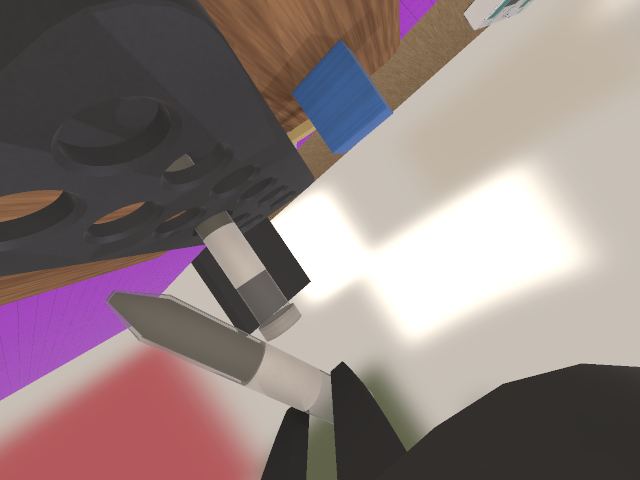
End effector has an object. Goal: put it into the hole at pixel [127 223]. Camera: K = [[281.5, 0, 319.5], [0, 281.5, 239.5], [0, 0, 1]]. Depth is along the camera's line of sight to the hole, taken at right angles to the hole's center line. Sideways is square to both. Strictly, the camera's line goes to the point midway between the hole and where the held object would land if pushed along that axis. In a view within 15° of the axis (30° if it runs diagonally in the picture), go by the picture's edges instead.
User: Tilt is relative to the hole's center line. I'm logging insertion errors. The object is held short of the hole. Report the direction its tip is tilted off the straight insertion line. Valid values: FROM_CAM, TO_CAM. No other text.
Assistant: TO_CAM
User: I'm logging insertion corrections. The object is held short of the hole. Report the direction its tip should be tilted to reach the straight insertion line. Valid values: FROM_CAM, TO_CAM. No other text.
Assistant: FROM_CAM
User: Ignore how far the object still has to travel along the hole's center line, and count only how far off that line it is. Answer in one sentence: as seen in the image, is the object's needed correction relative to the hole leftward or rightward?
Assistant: Its needed correction is rightward.
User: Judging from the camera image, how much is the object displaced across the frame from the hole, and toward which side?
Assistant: 14.1 mm toward the left
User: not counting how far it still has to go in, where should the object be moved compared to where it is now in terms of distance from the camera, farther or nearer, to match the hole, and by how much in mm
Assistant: nearer, 20.1 mm
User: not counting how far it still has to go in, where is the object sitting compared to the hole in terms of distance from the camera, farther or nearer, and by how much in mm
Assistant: farther, 20.1 mm
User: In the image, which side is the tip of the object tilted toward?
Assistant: Left
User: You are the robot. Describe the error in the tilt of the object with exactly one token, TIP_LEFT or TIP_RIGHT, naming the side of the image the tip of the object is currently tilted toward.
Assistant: TIP_LEFT
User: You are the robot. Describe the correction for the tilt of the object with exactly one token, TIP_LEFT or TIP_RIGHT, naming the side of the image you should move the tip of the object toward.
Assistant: TIP_RIGHT
